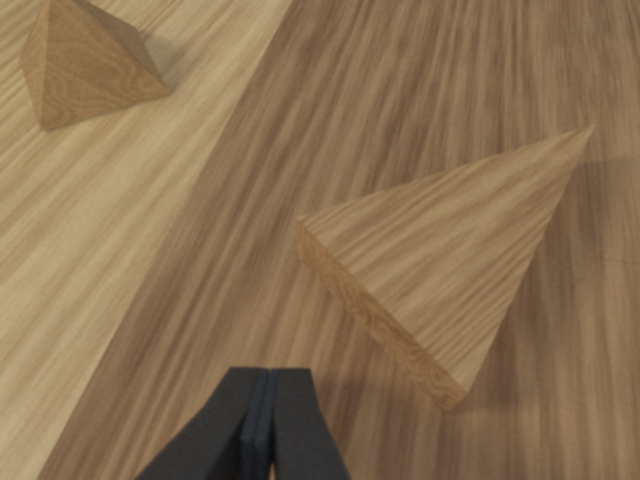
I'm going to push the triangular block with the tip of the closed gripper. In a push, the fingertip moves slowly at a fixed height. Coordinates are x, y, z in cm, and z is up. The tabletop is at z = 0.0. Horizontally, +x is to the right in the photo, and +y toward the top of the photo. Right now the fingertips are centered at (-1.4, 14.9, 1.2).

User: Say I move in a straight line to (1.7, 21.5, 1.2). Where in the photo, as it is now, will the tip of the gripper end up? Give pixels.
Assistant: (376, 193)

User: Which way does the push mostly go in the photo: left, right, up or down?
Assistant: up

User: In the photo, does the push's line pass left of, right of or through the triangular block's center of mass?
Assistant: Left of it

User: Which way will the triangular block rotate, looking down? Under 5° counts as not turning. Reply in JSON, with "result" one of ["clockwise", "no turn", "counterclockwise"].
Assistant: {"result": "clockwise"}
